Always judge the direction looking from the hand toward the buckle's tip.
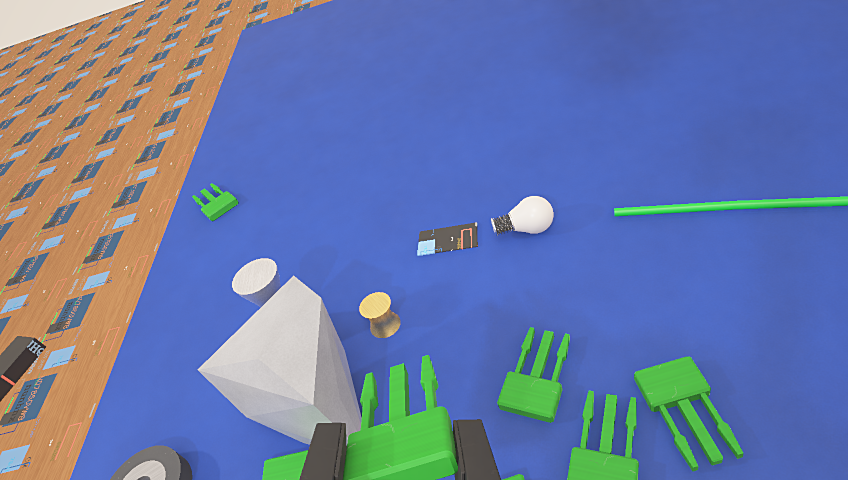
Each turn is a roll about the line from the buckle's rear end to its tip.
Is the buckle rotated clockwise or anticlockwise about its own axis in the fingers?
anticlockwise
